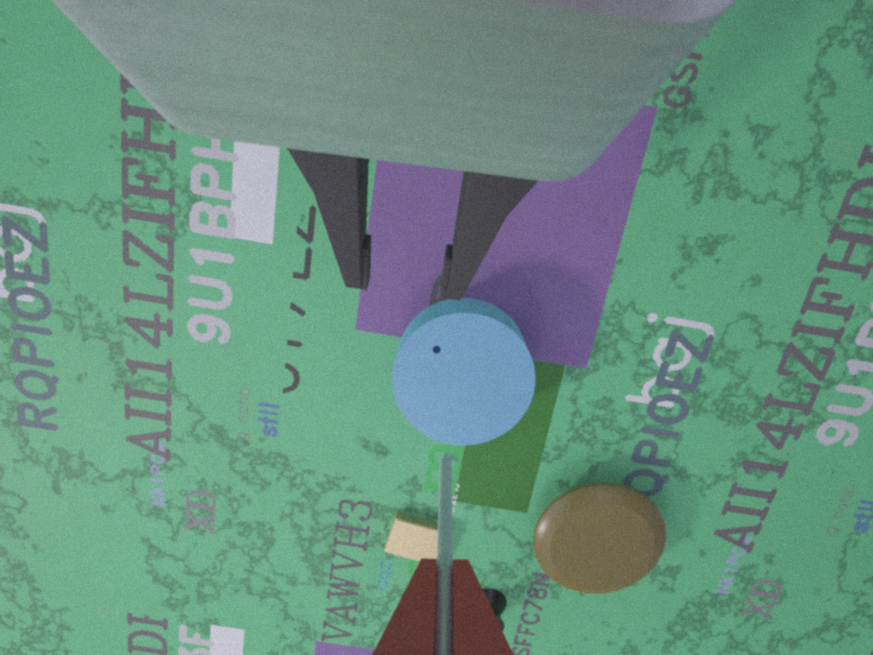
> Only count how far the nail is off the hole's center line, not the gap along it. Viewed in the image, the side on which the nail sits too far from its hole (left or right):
Right

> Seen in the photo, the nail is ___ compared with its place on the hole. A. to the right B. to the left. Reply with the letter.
A

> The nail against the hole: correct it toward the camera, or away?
toward the camera
